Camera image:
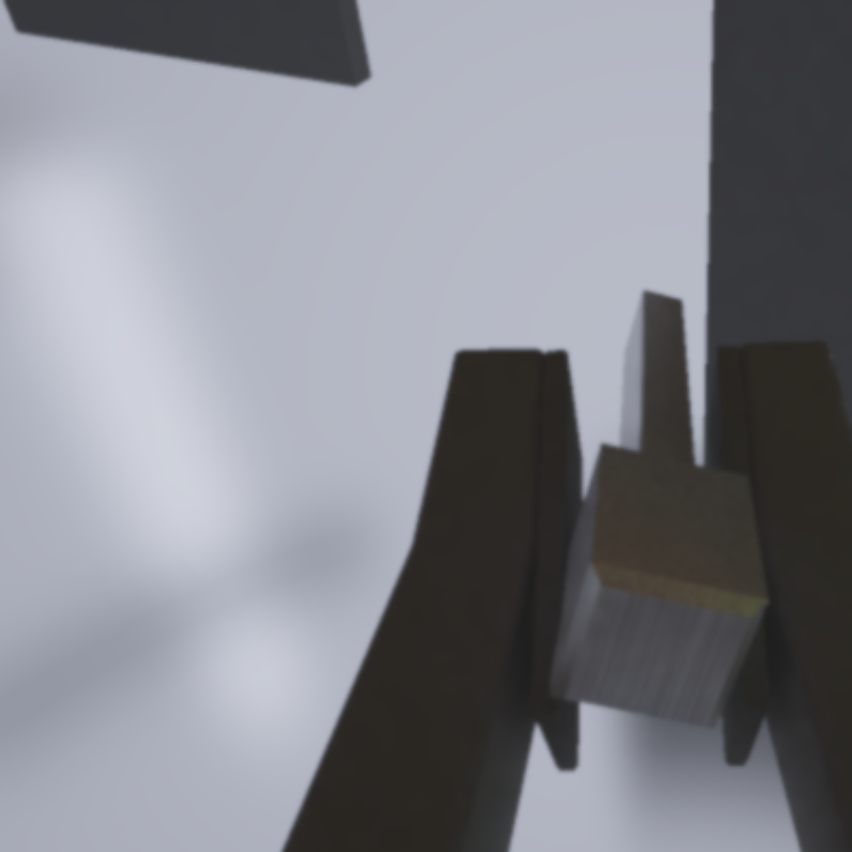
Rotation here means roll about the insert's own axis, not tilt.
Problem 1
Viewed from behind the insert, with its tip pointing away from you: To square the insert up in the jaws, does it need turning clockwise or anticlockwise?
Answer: Anticlockwise
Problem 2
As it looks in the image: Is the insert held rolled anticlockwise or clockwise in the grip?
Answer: Clockwise
